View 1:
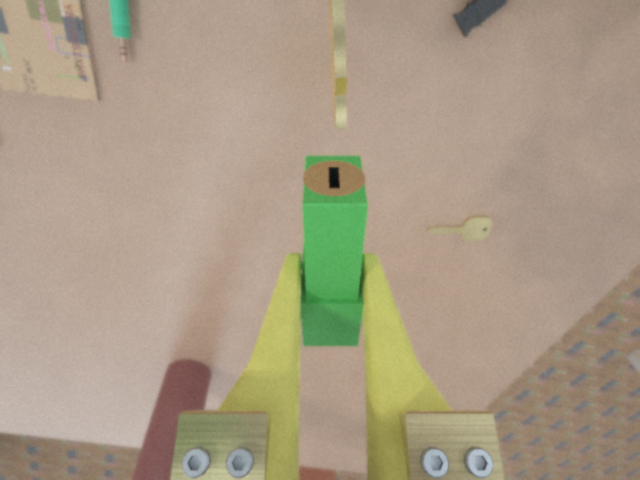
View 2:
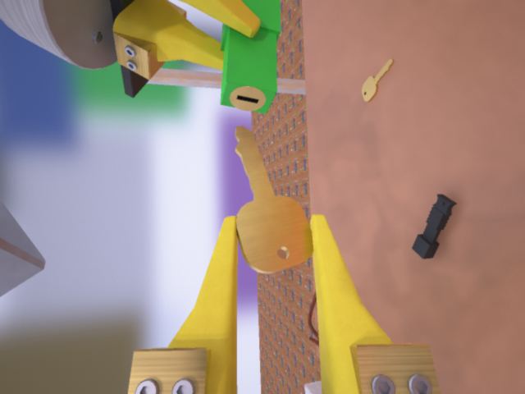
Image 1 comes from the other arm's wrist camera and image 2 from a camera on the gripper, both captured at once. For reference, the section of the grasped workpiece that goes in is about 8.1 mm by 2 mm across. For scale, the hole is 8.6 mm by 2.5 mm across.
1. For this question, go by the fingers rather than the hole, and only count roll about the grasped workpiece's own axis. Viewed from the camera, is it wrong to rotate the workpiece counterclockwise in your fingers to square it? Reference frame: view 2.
No
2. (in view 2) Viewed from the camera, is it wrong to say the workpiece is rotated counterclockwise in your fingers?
Yes
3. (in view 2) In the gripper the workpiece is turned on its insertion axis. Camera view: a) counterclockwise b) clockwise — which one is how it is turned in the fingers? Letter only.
b
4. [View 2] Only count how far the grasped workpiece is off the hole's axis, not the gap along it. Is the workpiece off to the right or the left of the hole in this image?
The left
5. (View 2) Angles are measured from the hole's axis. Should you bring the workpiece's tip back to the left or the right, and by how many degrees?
The right, 18°
